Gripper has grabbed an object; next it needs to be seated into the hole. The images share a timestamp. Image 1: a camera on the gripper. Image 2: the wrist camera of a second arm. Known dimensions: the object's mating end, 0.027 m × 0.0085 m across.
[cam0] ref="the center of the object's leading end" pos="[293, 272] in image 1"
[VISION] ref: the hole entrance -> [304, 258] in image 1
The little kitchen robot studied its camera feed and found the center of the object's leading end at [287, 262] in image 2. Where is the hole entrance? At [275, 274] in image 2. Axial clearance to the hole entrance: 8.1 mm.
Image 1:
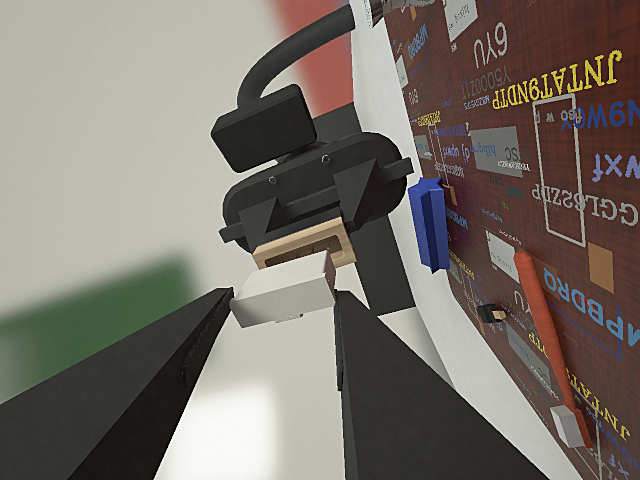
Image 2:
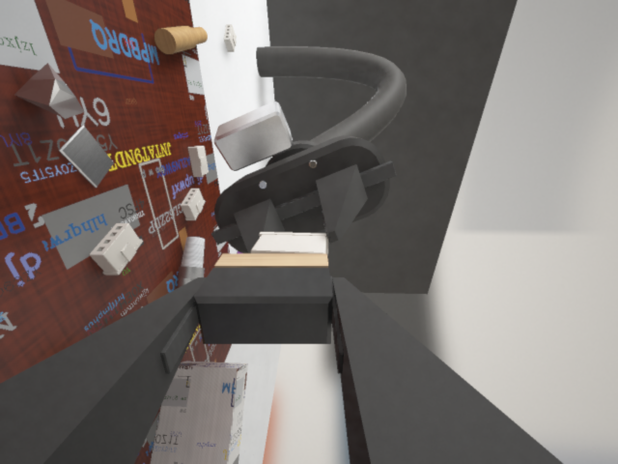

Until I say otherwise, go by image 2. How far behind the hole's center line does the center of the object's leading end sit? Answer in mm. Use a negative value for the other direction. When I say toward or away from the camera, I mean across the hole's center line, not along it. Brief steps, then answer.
Image 2: leading end at [287, 262], hole at [275, 274]
Image 1: leading end at [293, 272], hole at [304, 258]
Let g be the gap along the axis, d the offset away from image 2's camera, and s the offset to the right in image 2
s ≈ 3.1 mm
In image 2 it looks 5.0 mm out along the axis: 0.53 g - 0.85 d + 0.03 s = 5.0
In image 1 it looks 4.9 mm out along the axis: 0.43 g + 0.66 d + 0.61 s = 4.9
Solving: g = 8.1 mm, d = -0.7 mm
Final answer: -0.7

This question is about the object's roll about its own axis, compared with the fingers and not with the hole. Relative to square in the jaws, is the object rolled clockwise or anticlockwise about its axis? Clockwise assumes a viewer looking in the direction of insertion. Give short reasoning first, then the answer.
Across its leading end, its midline runs from [251, 260] to [324, 263]
Square in the fingers, that would run from [254, 272] to [322, 251]
So it's rolled about 21° anticlockwise
Final answer: anticlockwise

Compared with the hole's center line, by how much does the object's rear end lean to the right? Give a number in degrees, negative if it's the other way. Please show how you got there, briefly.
Leading end at [287, 262]
10 mm back along its center line: [291, 249]
If it were straight, that would be at [289, 250]
The difference has a component of 2.4 px to the right
At about 2.52 px/mm, that's 2.4 / 2.52 = 1.0 mm
Its rear end leans asin(1.0 / 10) = 6° that way, so its leading end points to the left
Final answer: 6

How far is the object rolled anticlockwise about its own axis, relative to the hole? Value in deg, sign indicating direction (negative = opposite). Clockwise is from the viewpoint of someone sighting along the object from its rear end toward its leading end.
-1

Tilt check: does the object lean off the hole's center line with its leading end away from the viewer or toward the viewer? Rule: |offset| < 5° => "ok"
ok

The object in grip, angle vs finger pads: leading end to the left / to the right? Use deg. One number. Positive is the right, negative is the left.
-5
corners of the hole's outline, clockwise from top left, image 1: [263, 260], [336, 234], [345, 256], [274, 281]
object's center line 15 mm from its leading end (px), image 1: [282, 299]
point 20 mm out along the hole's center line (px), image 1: [299, 288]
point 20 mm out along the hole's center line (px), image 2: [281, 248]
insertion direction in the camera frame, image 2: [0.00, 0.37, -0.93]
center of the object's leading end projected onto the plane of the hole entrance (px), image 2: [285, 273]
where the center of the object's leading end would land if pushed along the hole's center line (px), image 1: [295, 261]

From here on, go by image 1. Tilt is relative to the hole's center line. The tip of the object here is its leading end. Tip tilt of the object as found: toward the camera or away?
As found, the tip is tilted 3° toward the camera.

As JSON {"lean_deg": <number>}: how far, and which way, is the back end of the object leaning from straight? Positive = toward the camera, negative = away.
{"lean_deg": -3}
